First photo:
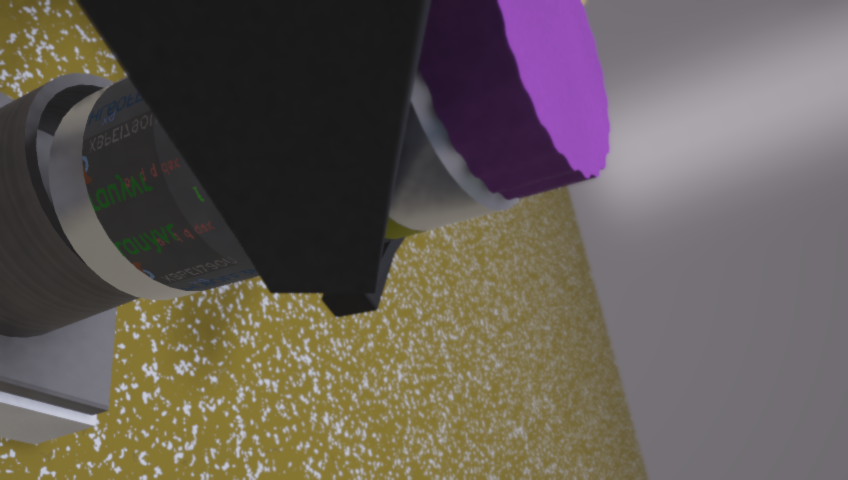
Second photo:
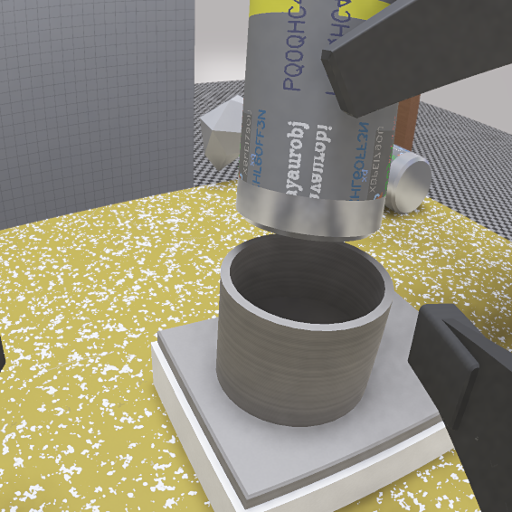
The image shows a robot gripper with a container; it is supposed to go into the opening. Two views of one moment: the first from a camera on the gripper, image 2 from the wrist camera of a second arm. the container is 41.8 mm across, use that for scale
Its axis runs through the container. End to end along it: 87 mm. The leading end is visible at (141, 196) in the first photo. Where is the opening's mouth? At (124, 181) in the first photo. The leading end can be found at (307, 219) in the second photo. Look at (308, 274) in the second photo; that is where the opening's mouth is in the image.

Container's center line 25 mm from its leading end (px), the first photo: (234, 161)
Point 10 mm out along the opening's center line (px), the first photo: (160, 165)
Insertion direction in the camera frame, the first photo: [-0.88, 0.31, 0.35]
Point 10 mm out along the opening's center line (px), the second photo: (313, 242)
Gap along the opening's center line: 11 mm
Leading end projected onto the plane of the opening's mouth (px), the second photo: (303, 252)
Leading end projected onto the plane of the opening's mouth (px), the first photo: (100, 214)
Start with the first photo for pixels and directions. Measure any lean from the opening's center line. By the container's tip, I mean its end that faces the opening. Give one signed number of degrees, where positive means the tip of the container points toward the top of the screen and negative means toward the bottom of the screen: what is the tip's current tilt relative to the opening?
2
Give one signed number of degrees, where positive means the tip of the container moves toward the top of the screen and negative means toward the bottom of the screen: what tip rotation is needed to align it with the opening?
-2
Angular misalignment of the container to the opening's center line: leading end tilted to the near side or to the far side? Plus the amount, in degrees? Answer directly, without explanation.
10° to the far side
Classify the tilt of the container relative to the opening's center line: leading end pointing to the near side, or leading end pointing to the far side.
Far side
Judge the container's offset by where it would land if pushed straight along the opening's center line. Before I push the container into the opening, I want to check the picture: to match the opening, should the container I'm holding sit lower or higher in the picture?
higher
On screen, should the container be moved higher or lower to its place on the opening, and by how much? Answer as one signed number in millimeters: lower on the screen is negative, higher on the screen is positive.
+4 mm
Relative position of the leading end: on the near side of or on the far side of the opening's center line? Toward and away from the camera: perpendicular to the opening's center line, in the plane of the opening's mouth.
Near side
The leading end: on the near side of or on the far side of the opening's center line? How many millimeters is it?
11 mm to the near side
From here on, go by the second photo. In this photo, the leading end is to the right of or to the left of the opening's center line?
Left
